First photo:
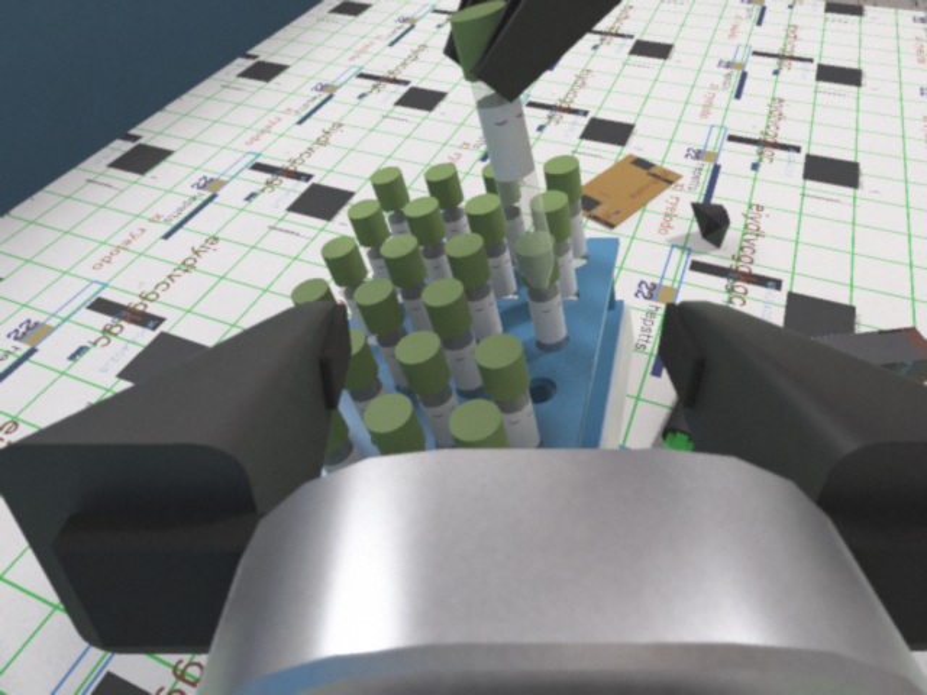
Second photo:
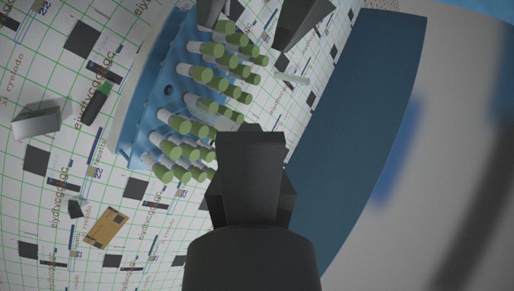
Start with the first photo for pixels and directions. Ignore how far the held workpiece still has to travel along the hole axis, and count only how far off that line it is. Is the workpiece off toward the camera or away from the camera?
away from the camera

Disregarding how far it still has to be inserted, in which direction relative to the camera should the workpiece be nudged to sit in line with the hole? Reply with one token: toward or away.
toward

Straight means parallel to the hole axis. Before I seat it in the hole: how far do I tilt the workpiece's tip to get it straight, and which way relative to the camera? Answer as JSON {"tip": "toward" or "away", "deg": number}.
{"tip": "away", "deg": 5}

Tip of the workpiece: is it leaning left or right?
Right.

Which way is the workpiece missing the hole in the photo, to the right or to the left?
It's missing it to the right.

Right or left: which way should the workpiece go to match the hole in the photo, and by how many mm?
Left, 7.9 mm
